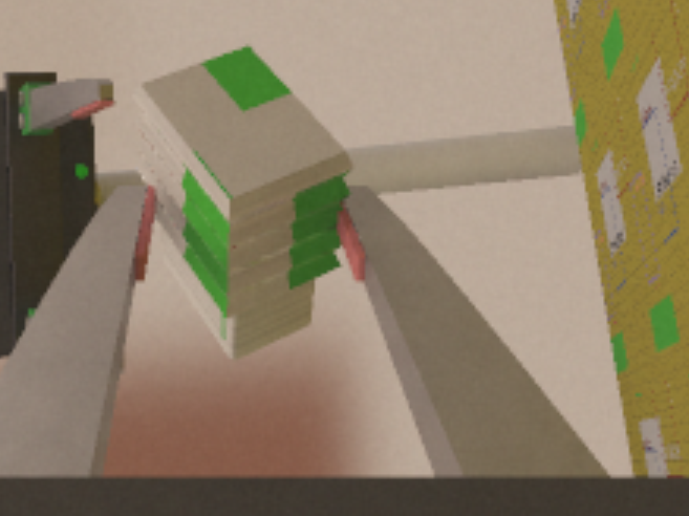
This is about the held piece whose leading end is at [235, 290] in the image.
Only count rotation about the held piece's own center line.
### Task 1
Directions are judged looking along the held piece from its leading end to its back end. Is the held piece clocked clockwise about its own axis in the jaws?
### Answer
yes

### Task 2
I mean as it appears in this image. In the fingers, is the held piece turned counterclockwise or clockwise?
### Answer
counterclockwise

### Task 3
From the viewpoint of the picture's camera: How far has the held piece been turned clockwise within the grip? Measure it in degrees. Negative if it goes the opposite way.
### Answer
-29
